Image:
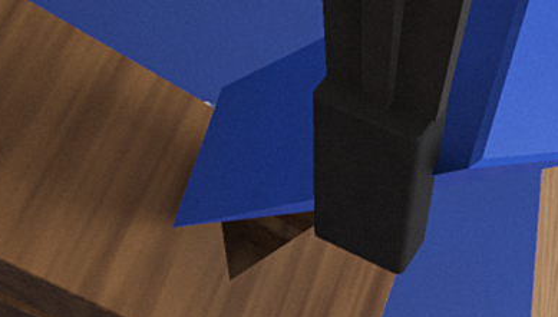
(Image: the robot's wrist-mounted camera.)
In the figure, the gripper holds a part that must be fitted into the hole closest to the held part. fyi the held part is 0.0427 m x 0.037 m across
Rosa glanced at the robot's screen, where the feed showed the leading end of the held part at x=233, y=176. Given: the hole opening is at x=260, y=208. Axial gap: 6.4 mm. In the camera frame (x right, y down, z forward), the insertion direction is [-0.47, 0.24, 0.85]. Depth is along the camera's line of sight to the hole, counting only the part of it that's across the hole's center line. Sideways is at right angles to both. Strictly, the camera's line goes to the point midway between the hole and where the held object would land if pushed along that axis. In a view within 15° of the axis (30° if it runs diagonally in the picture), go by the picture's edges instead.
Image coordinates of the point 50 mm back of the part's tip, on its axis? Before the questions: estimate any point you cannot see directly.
x=321, y=151
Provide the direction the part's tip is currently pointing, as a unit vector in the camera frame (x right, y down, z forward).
[-0.58, -0.04, 0.82]
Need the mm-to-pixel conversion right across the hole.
3.4
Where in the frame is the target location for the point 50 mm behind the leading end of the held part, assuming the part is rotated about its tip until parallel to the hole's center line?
x=299, y=91
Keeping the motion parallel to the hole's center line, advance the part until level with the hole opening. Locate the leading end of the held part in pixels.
x=227, y=185
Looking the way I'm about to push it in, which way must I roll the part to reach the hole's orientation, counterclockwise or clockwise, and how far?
Counterclockwise, 22.0°.
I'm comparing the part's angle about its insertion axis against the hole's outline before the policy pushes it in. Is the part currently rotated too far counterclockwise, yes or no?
No.
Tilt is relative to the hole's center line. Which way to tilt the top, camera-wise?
Away from the camera.
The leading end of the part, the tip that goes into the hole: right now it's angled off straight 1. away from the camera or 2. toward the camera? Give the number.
1
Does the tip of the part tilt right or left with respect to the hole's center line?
left
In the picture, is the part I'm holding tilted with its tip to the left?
Yes
